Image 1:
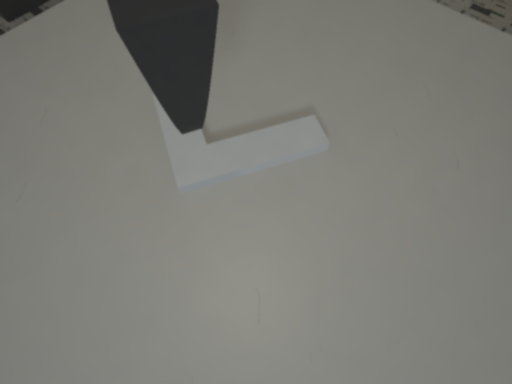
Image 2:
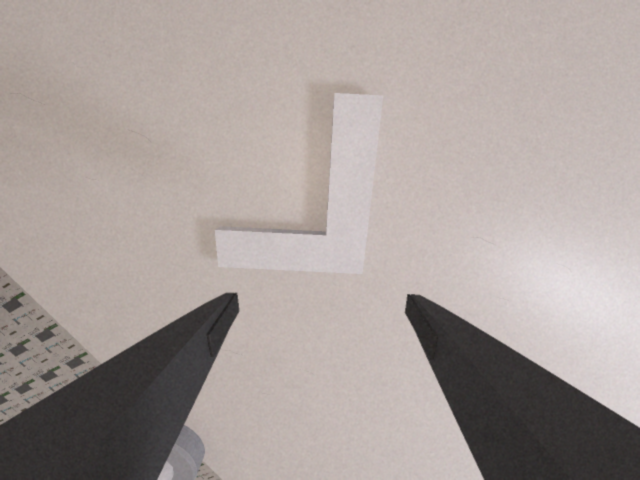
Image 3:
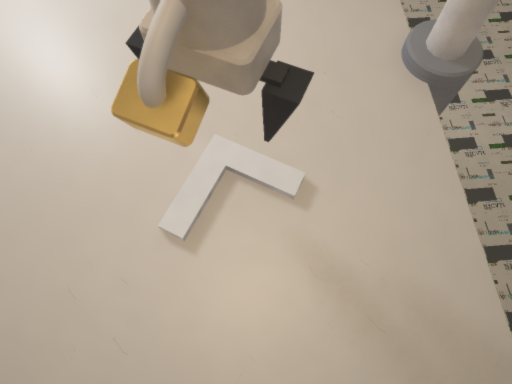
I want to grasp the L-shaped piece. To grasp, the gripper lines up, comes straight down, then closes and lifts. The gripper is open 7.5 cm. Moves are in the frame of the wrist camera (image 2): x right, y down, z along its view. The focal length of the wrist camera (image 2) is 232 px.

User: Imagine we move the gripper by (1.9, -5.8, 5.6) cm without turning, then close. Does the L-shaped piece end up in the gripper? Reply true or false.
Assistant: true

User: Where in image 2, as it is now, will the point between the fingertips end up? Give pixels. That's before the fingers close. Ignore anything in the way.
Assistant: (349, 197)

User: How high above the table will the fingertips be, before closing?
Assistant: 0.6 cm

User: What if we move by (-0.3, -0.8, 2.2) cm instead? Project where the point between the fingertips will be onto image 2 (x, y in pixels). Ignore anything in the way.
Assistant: (316, 276)

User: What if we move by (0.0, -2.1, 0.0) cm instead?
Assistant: (321, 256)

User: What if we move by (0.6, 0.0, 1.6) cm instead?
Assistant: (332, 294)
